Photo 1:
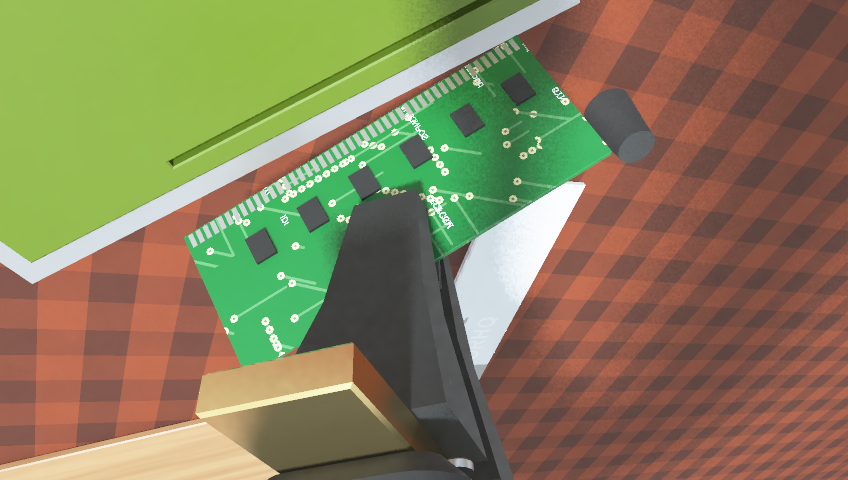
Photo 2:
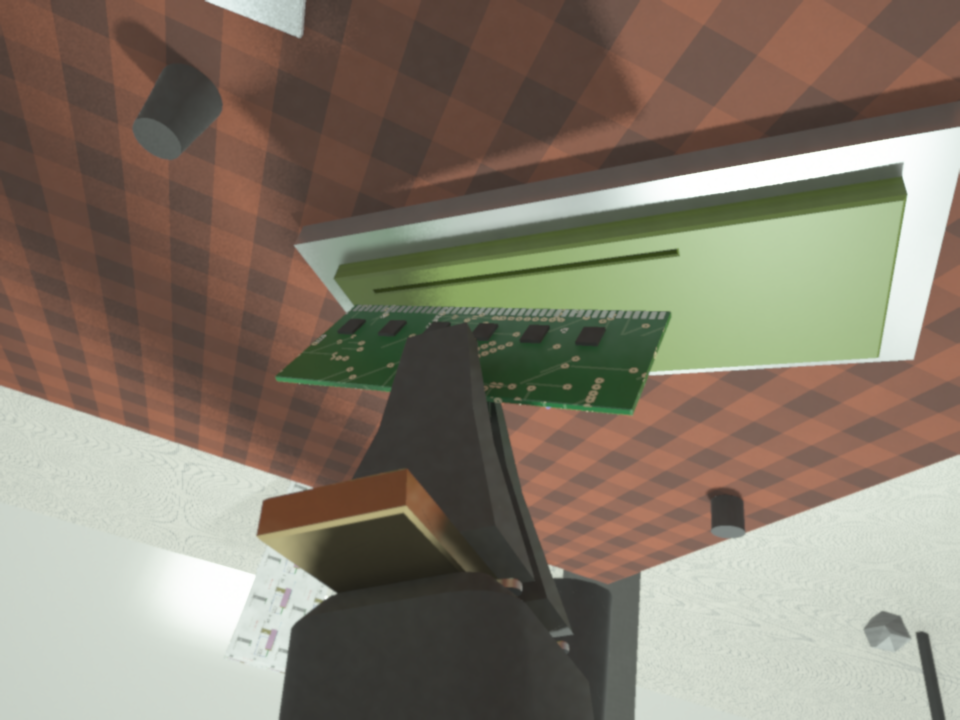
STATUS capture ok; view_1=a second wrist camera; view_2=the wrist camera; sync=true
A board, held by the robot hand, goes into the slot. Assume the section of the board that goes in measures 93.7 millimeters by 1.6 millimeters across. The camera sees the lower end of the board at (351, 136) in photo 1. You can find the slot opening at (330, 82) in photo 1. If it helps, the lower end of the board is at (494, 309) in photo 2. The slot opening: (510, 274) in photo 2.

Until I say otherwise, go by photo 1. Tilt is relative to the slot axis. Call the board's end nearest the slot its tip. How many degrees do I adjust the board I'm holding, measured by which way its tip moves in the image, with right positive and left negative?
11°
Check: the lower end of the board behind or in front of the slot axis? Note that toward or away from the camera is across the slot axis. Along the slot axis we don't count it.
behind
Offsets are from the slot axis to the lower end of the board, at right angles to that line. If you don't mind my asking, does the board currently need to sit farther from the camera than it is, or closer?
closer
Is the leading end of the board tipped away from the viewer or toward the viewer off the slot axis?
toward
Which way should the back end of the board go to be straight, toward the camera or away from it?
Toward the camera, by 19°.
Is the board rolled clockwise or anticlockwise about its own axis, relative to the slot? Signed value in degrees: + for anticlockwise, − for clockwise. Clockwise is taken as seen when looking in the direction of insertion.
-2
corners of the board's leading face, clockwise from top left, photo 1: (191, 231), (507, 39), (508, 43), (195, 234)
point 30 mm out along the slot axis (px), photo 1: (353, 152)
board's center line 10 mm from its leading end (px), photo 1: (370, 167)
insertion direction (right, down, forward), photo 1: [-0.27, -0.69, 0.67]
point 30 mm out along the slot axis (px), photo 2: (492, 356)
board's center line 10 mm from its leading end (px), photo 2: (479, 328)
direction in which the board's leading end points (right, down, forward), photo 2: [0.42, -0.56, 0.71]
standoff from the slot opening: 17.9 mm
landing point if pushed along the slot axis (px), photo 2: (505, 262)
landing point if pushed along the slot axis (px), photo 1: (338, 96)
